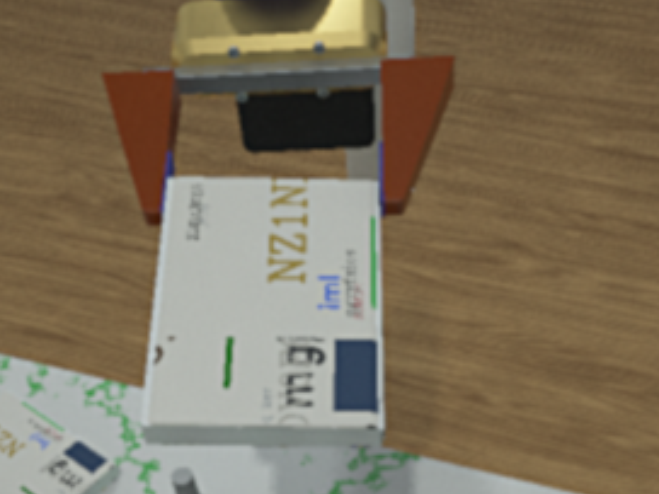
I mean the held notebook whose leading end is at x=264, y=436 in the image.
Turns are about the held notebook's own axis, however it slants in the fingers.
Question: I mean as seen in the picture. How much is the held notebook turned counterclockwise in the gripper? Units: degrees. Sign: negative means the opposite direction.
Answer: -5
